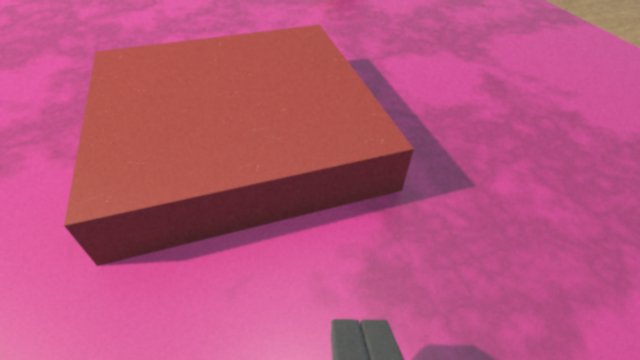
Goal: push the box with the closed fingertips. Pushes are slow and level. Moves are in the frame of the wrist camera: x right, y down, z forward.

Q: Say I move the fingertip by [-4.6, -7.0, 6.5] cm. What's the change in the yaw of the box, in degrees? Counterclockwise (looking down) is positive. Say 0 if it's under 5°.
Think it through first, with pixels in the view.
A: The push goes from [359, 330] to [247, 125].
In the view, it goes mostly up.
The center of mass is at [235, 115]. Projected to the push's height, it's at [233, 100].
The push's line passes through the center of mass.
Pushing up, through the center of mass, slides it with almost no turn.
Answer: 0
